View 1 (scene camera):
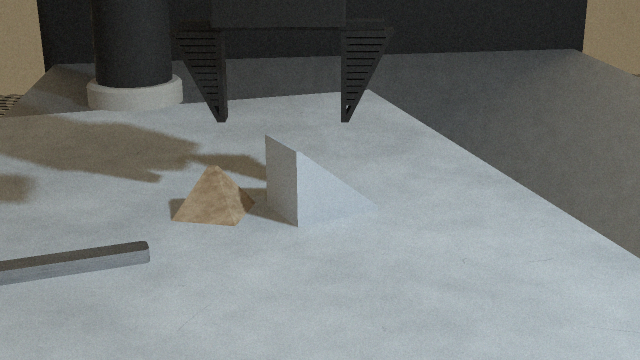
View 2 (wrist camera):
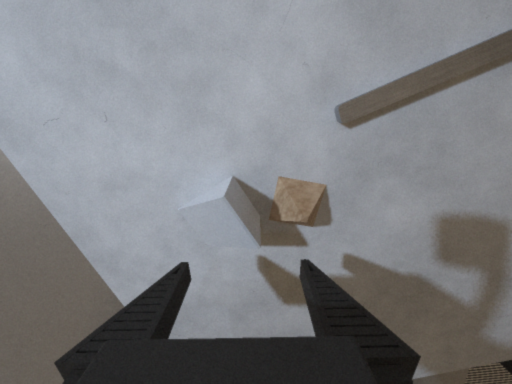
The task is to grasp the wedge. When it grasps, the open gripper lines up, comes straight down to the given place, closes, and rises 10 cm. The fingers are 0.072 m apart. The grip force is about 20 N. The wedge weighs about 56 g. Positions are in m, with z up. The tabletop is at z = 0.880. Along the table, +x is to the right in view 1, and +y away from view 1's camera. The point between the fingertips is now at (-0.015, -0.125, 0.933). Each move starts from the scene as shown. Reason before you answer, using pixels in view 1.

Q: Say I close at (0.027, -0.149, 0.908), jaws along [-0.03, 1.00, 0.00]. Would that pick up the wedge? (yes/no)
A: Open fingertips: (347, 151) and (354, 188)
Their height above the table: 0.028 m
Way in: clear.
Between the pads: nothing. They close 0.003 m short of it.
Answer: no

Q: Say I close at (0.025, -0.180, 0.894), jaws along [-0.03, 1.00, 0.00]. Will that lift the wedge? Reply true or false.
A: Open fingertips: (346, 187) and (354, 232)
Their height above the table: 0.014 m
Way in: a finger hits the wedge at (335, 178).
Answer: false
